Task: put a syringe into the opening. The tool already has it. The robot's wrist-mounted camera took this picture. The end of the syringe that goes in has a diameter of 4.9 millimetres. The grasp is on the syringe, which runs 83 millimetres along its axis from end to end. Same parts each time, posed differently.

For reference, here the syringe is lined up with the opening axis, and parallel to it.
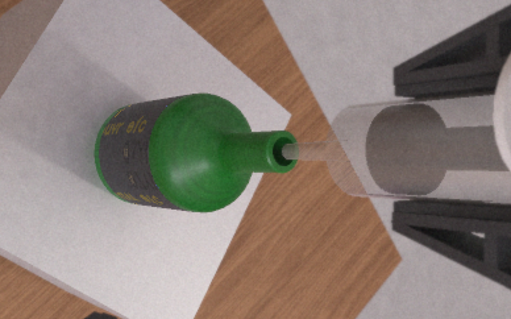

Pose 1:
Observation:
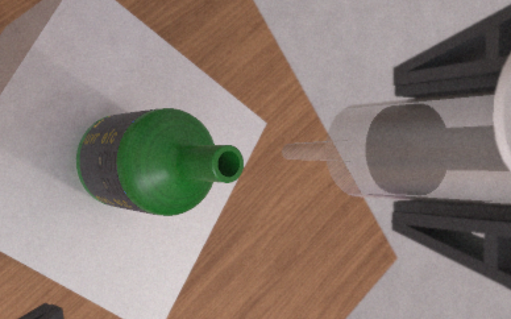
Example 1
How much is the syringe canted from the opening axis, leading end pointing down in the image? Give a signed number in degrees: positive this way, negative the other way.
1
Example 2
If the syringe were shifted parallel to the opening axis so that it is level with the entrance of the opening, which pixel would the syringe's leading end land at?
(233, 151)
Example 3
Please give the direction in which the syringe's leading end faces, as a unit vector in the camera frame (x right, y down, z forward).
[-0.51, 0.01, 0.86]
